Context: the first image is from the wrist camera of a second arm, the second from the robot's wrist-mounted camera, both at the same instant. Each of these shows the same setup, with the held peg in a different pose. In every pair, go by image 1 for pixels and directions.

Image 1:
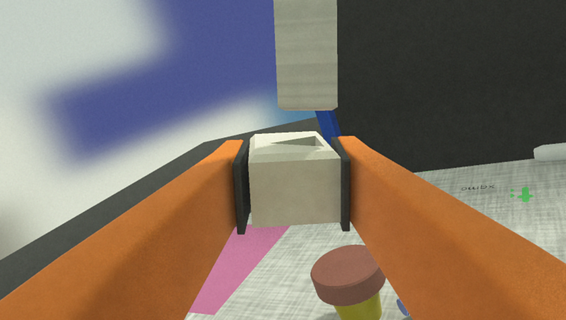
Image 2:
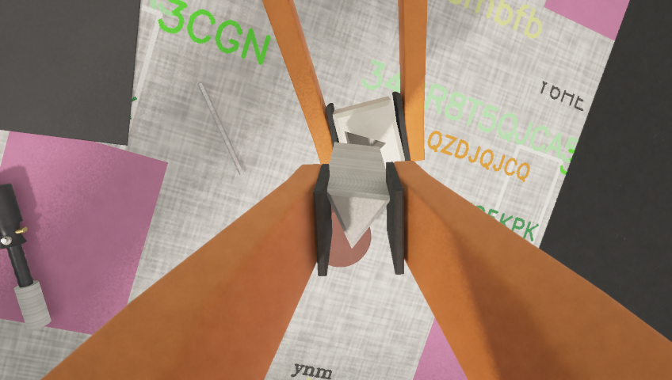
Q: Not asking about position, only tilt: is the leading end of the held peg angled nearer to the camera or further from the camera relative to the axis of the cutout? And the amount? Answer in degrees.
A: 0 degrees
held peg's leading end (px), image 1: [311, 108]
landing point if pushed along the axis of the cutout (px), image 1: [311, 140]
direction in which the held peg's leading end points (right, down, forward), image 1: [0.04, 0.97, 0.23]

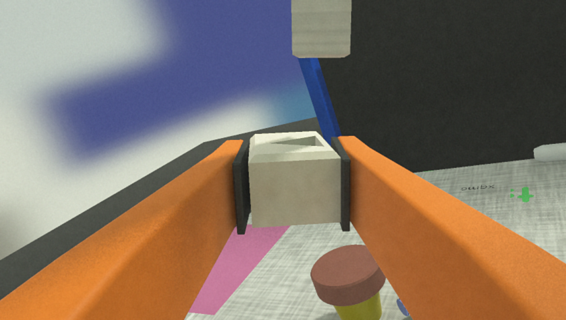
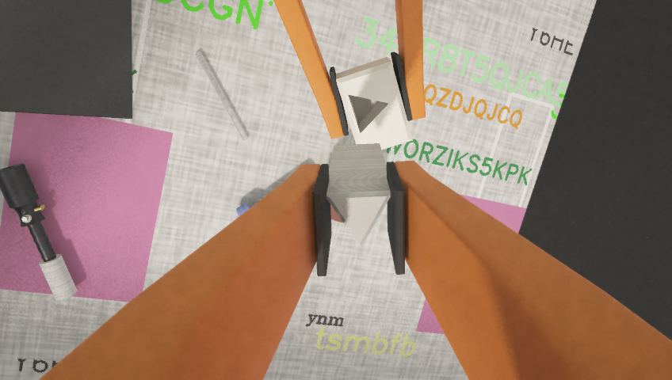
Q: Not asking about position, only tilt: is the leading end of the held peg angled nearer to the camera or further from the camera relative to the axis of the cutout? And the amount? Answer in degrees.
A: 6 degrees further
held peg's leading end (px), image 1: [322, 56]
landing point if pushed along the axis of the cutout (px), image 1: [323, 134]
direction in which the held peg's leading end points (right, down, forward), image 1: [0.03, 0.94, 0.33]

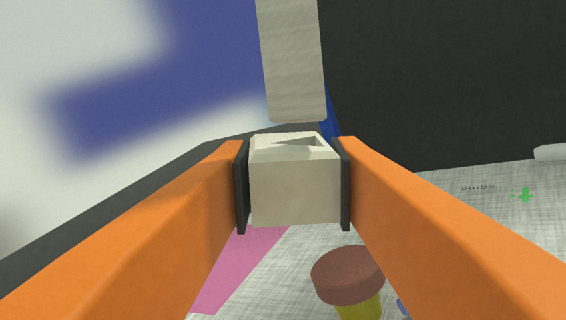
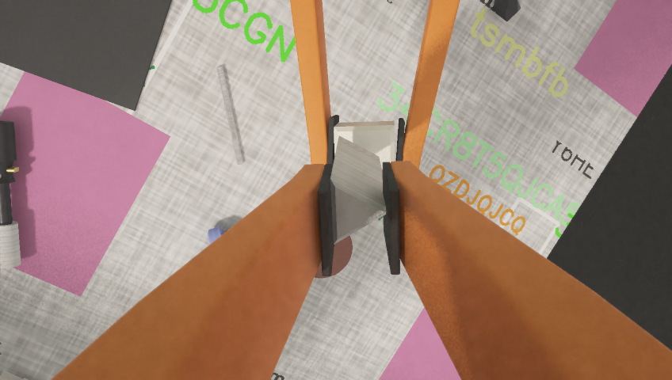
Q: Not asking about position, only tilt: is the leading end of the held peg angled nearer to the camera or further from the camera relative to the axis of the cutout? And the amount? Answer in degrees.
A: 2 degrees nearer
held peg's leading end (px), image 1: [304, 120]
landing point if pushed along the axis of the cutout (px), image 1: [305, 145]
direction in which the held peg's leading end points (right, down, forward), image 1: [0.11, 0.97, 0.20]

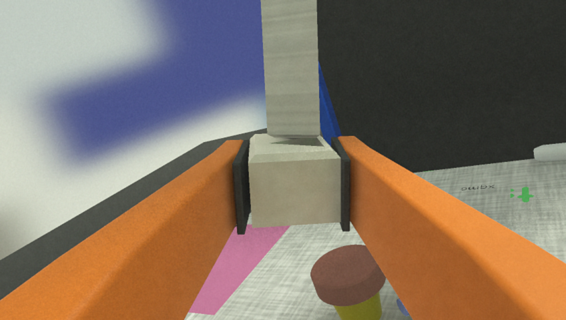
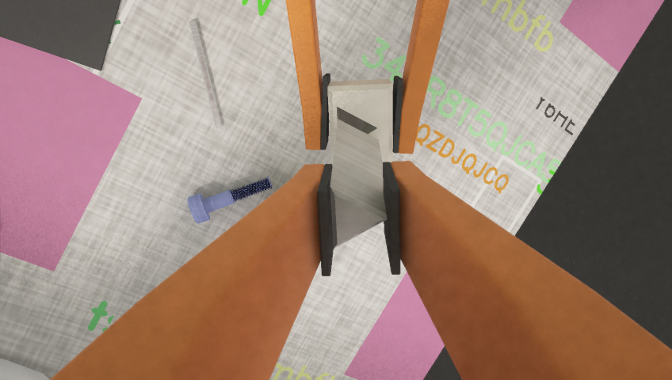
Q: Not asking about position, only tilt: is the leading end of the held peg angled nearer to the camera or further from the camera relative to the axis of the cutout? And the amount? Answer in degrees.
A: 4 degrees nearer
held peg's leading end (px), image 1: [299, 136]
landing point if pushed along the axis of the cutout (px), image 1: [299, 139]
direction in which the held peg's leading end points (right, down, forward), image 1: [0.04, 0.99, 0.17]

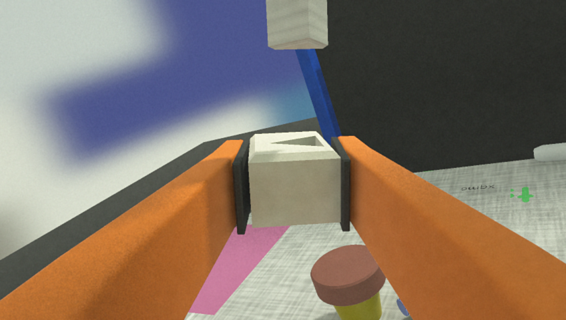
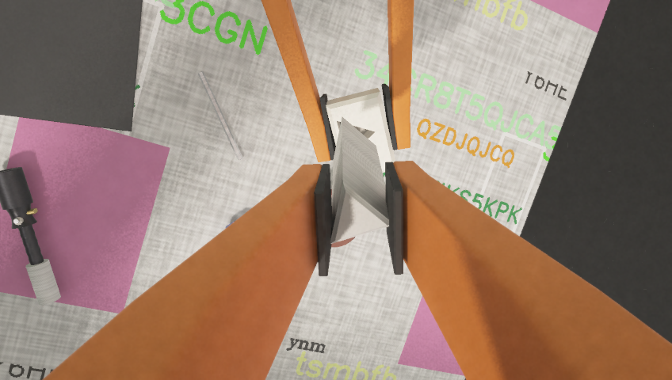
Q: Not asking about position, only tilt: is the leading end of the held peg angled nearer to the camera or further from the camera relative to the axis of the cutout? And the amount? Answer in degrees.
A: 5 degrees nearer
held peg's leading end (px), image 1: [301, 47]
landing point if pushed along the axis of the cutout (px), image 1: [304, 144]
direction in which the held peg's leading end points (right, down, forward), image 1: [0.04, 0.99, 0.15]

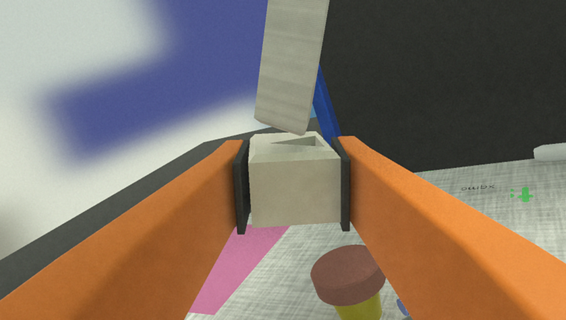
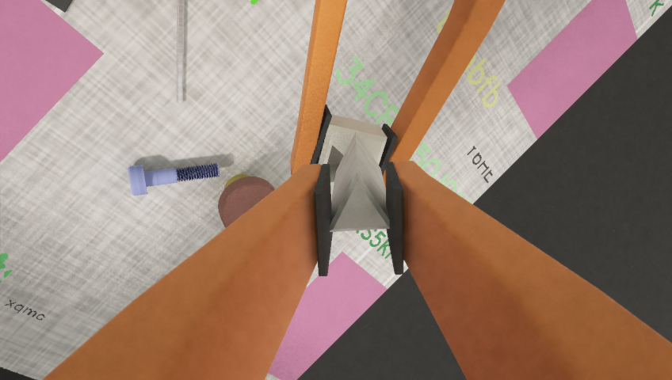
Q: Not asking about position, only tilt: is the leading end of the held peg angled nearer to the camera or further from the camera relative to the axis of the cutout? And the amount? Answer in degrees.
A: 5 degrees further
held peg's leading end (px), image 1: [288, 127]
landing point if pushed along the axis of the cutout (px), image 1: [289, 147]
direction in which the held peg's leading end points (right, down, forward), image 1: [-0.14, 0.94, 0.32]
